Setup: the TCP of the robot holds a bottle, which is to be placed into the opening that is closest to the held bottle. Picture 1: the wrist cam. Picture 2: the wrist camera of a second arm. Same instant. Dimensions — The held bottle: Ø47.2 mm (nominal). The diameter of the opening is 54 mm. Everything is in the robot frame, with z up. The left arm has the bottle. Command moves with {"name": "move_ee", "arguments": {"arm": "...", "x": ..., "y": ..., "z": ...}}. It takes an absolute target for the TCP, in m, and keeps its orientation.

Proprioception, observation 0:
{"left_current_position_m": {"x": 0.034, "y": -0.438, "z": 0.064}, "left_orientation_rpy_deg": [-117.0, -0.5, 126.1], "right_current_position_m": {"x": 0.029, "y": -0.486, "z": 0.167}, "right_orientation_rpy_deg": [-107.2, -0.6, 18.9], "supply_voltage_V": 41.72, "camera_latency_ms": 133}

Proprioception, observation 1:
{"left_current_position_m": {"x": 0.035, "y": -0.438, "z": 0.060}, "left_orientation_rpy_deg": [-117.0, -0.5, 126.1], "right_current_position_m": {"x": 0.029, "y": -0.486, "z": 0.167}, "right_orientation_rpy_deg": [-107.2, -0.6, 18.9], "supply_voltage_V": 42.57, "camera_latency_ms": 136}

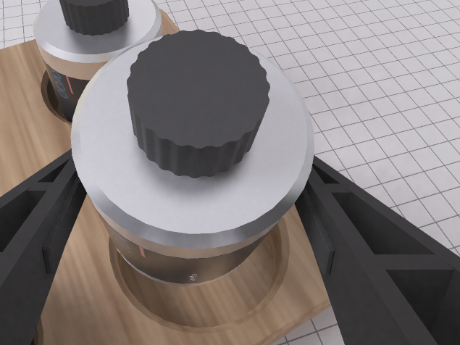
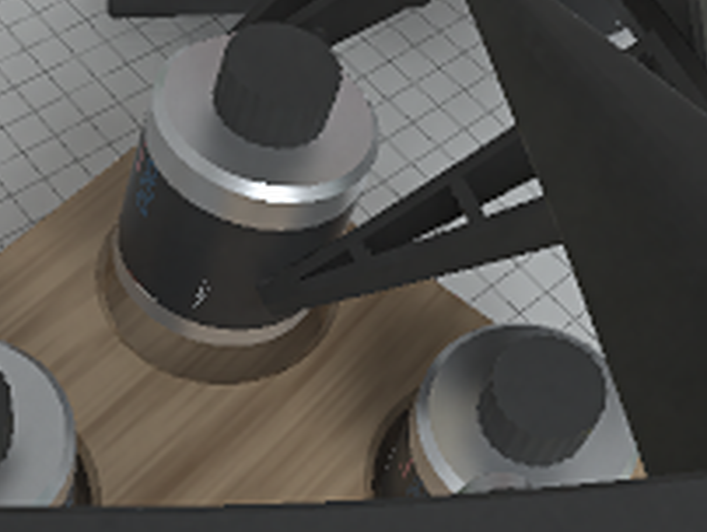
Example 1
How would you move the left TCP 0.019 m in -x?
{"name": "move_ee", "arguments": {"arm": "left", "x": 0.016, "y": -0.438, "z": 0.060}}

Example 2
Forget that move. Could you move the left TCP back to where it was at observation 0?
{"name": "move_ee", "arguments": {"arm": "left", "x": 0.034, "y": -0.438, "z": 0.064}}

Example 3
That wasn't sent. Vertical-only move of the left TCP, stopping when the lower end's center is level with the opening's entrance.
{"name": "move_ee", "arguments": {"arm": "left", "x": 0.035, "y": -0.438, "z": 0.046}}
